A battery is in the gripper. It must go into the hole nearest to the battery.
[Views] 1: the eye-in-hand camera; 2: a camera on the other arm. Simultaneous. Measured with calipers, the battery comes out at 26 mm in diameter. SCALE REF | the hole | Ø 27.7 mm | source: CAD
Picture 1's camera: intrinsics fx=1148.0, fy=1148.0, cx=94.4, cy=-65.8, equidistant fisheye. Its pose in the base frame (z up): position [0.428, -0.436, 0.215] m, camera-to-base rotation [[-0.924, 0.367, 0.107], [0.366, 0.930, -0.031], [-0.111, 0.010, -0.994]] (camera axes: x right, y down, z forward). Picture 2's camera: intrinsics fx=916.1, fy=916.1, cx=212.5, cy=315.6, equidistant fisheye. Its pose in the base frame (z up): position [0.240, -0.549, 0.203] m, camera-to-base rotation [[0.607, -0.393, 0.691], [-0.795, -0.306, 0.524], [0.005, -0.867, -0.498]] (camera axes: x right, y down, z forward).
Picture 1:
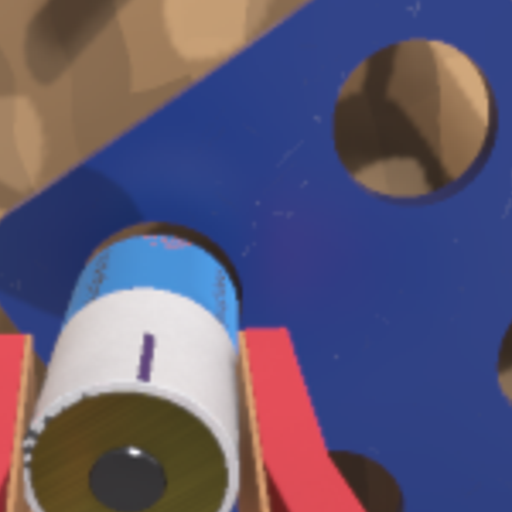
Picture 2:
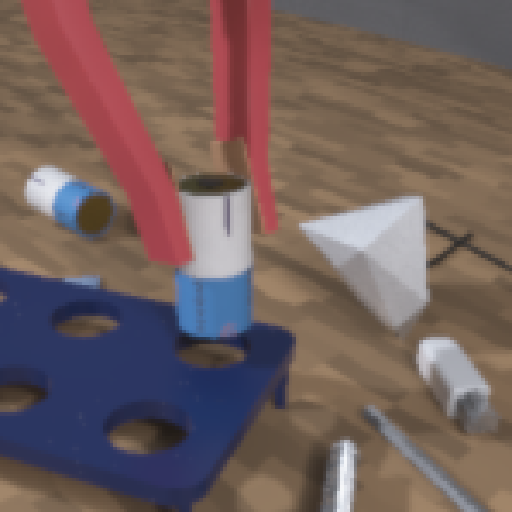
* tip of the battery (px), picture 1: (154, 311)
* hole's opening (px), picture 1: (159, 301)
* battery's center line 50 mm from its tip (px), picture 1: (128, 477)
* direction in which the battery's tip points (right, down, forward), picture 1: [0.11, -0.08, 0.99]
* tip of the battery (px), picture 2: (215, 321)
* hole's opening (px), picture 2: (211, 346)
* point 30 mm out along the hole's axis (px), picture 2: (212, 271)
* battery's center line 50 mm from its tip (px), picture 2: (210, 184)
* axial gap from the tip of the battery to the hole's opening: 11.4 mm
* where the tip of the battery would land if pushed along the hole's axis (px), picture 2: (215, 349)
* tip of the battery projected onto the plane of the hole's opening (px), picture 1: (158, 288)
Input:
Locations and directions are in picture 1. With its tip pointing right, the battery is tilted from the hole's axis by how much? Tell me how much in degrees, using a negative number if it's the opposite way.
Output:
-1
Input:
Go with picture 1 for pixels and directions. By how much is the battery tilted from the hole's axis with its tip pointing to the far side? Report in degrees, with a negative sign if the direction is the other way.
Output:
-4
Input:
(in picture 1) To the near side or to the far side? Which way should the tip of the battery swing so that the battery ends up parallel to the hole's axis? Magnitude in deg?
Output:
far side, 4°
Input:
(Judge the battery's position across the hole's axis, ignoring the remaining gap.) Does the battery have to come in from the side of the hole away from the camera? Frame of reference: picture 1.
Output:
No
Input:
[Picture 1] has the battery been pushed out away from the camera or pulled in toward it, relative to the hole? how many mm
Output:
pulled in toward the camera, 2.1 mm
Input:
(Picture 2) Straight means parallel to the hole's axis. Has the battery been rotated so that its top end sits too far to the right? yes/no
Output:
no
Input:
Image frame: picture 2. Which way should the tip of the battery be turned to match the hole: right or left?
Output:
Left
